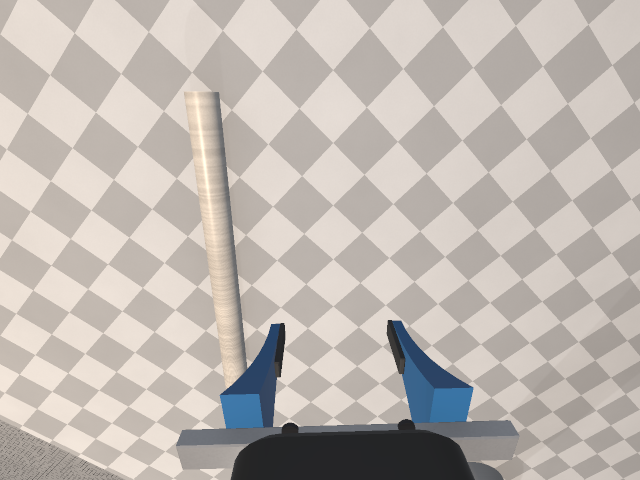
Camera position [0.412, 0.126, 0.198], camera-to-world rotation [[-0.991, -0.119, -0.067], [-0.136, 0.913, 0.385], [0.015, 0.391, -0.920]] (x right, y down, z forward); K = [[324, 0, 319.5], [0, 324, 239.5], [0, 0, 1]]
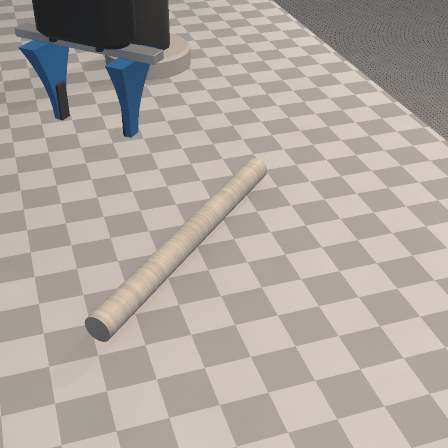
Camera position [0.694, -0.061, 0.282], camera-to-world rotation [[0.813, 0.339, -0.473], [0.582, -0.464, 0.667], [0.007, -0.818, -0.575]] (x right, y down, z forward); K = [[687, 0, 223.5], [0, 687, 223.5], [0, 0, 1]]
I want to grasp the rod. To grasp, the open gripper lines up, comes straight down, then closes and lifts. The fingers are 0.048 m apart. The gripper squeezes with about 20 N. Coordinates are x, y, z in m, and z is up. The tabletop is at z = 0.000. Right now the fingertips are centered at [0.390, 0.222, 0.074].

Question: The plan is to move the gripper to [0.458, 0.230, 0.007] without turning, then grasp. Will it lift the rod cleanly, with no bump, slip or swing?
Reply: Yes
